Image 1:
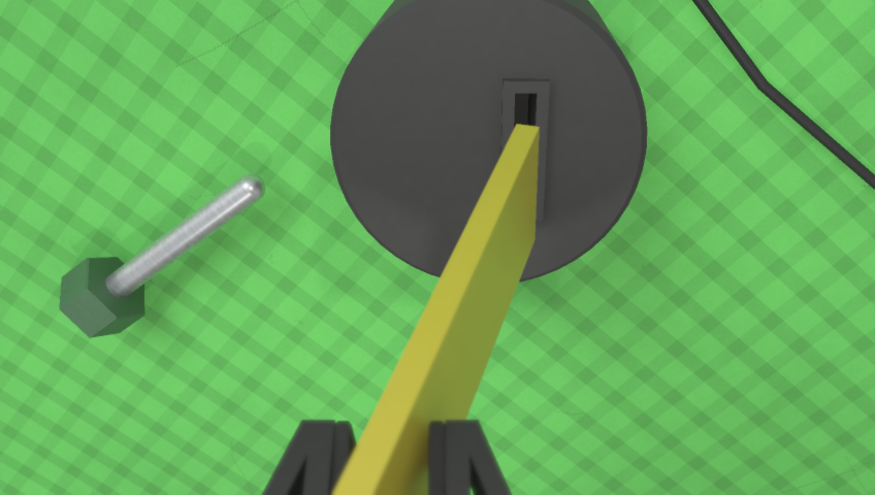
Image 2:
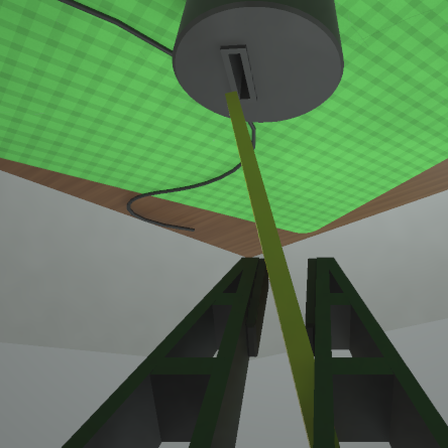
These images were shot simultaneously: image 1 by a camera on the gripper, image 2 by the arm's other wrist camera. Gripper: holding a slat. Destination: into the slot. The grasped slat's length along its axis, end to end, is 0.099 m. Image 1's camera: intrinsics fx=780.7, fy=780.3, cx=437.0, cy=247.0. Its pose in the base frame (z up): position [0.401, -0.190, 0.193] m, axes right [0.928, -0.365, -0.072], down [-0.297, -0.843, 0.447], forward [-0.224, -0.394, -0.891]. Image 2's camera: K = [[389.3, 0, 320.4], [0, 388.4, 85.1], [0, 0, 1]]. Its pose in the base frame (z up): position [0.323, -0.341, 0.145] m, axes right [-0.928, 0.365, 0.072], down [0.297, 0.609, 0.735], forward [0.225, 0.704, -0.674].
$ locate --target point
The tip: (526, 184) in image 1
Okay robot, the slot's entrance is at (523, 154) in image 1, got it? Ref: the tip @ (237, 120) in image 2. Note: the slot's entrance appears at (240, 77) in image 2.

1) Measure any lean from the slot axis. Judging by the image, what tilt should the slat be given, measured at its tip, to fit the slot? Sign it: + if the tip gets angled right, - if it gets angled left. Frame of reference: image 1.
-16.5°
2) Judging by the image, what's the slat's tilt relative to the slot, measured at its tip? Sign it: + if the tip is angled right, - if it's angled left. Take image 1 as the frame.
16.5°
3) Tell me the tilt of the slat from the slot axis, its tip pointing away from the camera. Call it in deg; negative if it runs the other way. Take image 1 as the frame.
-12.1
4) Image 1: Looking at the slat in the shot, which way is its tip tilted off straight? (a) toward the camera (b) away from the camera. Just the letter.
a
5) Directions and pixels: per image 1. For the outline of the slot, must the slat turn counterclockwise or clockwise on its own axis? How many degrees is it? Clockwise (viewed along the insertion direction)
0.7° counterclockwise
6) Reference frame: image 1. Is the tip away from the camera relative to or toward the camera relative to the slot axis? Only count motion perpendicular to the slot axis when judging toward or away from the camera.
Toward
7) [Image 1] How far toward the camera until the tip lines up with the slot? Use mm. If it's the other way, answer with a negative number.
-1.3
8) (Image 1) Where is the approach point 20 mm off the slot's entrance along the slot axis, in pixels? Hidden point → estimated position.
(526, 190)
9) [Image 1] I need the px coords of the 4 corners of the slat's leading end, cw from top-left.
(516, 123), (539, 126), (535, 239), (514, 235)
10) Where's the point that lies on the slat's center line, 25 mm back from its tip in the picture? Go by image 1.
(489, 269)
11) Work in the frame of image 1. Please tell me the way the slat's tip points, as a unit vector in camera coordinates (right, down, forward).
[0.32, -0.62, 0.71]
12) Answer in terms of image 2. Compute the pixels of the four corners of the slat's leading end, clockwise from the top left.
(224, 93), (236, 90), (248, 145), (237, 147)
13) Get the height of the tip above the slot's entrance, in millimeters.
20.4
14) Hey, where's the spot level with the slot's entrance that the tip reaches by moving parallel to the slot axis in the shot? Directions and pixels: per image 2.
(240, 80)
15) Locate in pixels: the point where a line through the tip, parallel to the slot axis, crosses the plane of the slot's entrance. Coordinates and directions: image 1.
(523, 148)
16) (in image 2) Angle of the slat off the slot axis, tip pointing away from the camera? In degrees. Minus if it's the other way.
16.8
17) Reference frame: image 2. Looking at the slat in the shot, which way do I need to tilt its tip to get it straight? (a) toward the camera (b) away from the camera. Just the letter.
a
